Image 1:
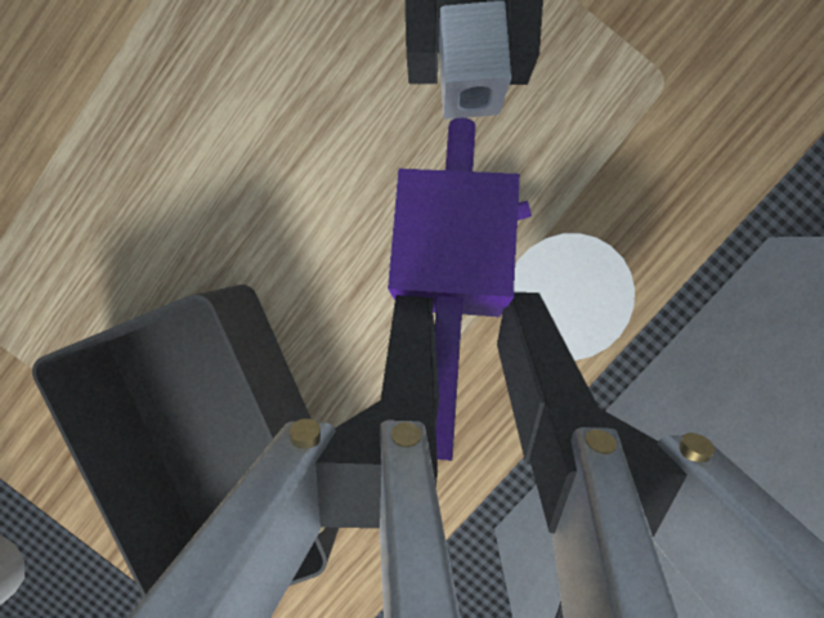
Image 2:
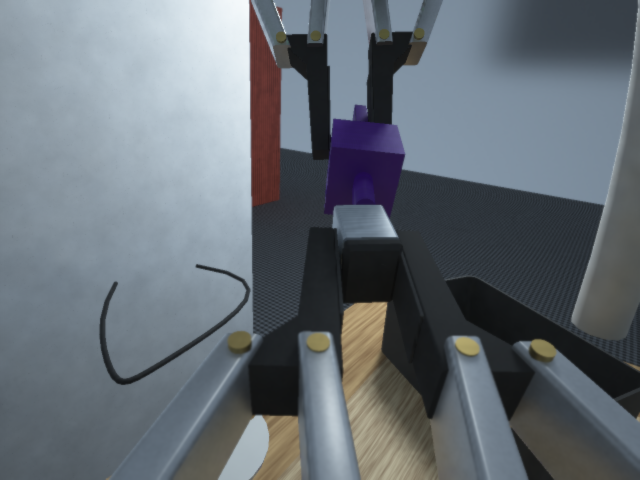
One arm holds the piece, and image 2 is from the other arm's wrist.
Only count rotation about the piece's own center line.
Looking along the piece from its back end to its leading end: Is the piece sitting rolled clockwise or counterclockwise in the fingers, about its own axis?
counterclockwise
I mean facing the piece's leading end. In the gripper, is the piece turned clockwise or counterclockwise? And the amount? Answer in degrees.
clockwise, 6°
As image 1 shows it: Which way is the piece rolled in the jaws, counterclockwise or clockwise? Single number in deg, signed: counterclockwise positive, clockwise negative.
+6
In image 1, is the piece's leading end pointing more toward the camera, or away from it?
away
